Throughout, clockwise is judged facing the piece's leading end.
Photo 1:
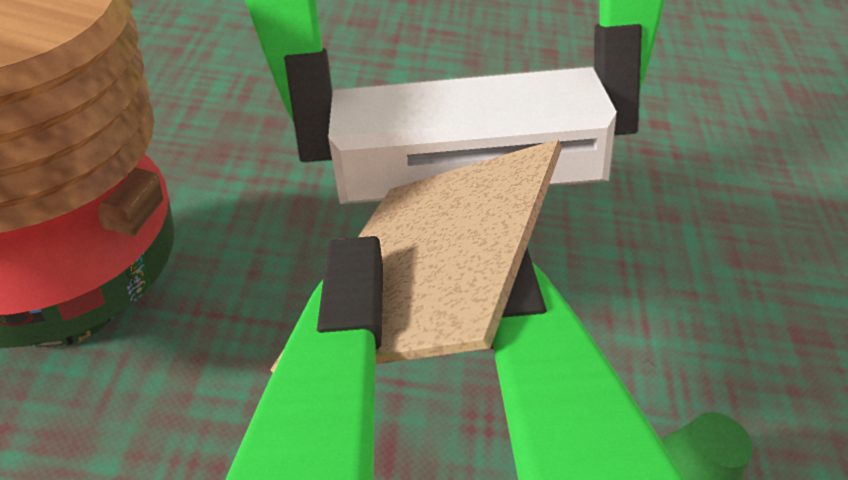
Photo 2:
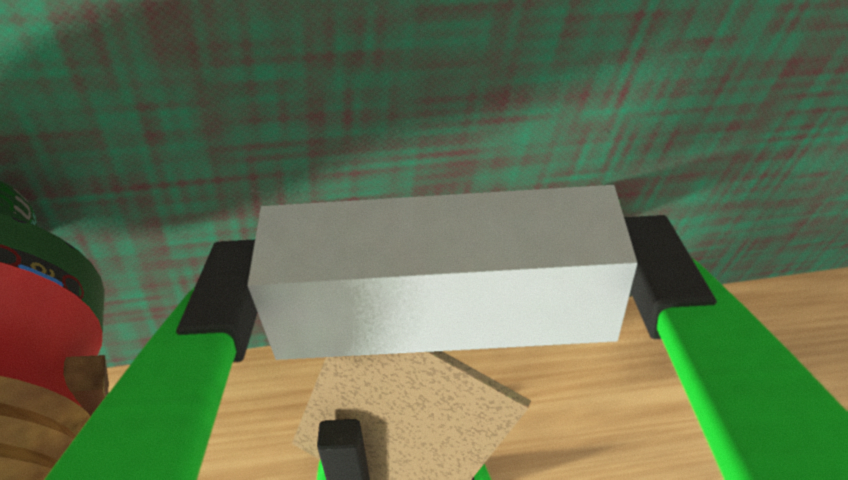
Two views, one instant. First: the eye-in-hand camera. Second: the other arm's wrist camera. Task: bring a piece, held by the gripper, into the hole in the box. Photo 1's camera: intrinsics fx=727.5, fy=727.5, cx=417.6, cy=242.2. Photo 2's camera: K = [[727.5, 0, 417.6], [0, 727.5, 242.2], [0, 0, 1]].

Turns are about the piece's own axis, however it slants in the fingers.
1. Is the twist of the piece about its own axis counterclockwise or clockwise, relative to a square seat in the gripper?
clockwise
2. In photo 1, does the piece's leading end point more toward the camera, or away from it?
away
